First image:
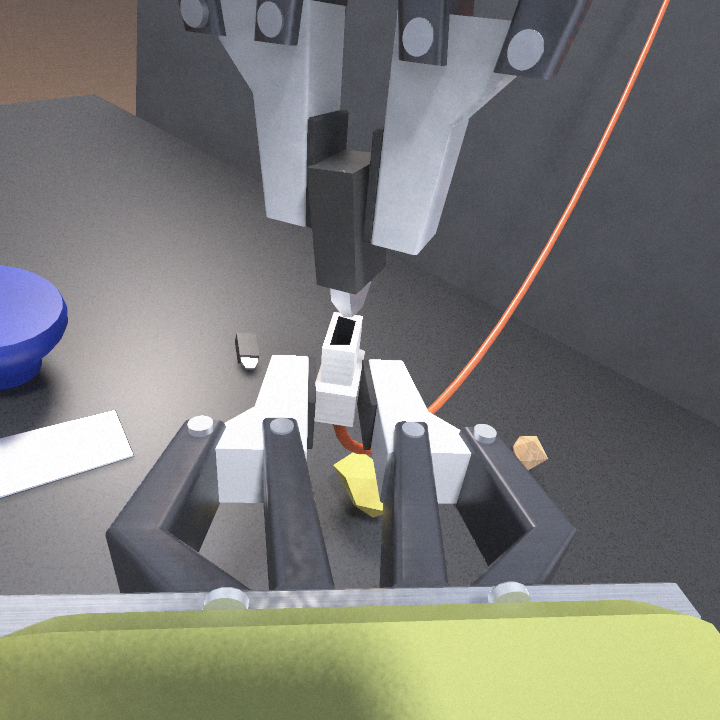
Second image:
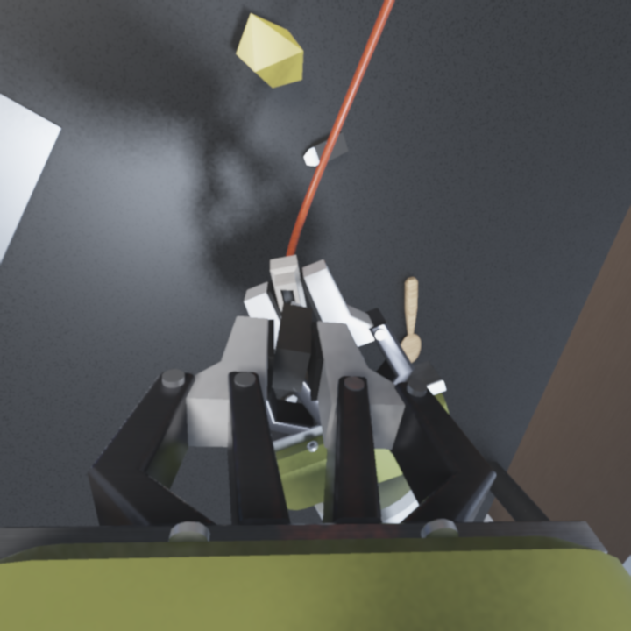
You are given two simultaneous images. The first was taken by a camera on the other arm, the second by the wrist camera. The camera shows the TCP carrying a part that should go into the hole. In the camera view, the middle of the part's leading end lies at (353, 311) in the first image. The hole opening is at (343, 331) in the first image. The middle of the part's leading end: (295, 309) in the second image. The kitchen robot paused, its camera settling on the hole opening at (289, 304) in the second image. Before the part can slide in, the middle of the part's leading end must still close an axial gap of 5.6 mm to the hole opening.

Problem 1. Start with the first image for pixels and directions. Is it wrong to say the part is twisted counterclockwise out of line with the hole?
Yes

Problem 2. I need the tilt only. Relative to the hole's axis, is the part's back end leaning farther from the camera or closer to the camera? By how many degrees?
0.5° closer

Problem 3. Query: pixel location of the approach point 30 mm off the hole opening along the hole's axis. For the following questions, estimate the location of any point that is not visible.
(353, 207)

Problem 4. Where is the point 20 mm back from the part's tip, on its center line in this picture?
(350, 229)

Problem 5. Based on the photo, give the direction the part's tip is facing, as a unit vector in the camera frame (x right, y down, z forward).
[0.02, 0.79, 0.61]

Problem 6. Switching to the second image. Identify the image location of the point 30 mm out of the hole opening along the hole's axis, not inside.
(293, 351)

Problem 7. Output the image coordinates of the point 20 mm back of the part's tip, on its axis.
(292, 342)

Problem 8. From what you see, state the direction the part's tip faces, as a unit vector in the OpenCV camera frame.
[0.01, -0.53, 0.85]

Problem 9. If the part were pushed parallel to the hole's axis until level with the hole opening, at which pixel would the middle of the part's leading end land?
(294, 302)

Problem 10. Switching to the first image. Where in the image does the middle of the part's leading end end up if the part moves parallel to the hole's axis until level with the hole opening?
(351, 331)

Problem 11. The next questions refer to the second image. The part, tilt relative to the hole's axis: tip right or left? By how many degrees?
5.9° right

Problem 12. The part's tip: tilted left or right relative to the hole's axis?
right
